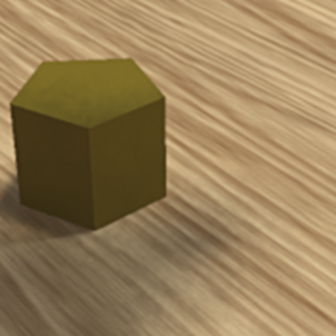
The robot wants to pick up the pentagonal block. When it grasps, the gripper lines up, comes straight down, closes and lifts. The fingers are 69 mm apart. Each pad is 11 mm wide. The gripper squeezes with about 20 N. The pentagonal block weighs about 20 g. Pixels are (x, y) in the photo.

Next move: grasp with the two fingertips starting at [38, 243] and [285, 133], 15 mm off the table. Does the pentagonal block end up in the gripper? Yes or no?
No
